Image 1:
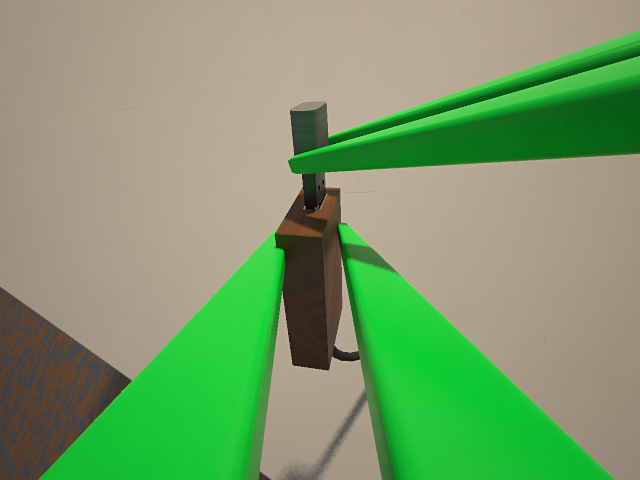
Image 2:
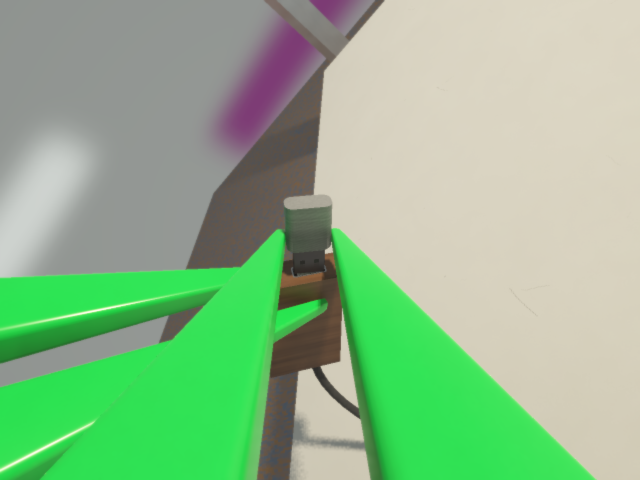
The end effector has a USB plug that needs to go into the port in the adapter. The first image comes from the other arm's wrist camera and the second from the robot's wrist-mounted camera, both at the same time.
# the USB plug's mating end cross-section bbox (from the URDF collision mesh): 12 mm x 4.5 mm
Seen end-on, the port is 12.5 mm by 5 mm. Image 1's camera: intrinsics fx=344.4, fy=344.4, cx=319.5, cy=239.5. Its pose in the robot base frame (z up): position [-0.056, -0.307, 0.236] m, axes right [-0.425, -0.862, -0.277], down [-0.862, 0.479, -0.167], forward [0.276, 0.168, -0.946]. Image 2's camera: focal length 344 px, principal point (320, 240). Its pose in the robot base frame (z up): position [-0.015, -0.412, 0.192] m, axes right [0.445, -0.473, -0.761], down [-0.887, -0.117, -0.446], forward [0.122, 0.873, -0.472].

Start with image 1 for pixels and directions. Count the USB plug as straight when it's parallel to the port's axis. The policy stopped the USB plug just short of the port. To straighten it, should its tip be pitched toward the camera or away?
Its tip should be pitched away from the camera.
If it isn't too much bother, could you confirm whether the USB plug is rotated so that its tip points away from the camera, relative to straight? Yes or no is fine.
No
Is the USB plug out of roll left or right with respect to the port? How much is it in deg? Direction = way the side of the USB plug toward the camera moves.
left, 4°
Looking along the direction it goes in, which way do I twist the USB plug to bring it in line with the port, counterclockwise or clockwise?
Twist it 4° counterclockwise.
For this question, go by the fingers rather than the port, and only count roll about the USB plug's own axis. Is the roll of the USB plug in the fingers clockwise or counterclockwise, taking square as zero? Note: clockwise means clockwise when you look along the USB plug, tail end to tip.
counterclockwise
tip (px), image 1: (315, 200)
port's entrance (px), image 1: (315, 201)
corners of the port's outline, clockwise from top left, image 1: (312, 193), (326, 193), (319, 209), (304, 208)
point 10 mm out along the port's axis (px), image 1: (314, 173)
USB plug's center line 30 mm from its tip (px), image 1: (309, 108)
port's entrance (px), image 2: (308, 269)
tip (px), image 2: (308, 268)
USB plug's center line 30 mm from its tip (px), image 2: (308, 203)
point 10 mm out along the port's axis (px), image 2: (307, 250)
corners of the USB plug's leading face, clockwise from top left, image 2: (292, 266), (322, 263), (324, 270), (294, 274)
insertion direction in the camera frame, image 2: [0.02, 0.77, 0.63]
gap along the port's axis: 0.0004 m
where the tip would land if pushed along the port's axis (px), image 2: (308, 269)
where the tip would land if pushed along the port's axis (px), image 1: (315, 201)
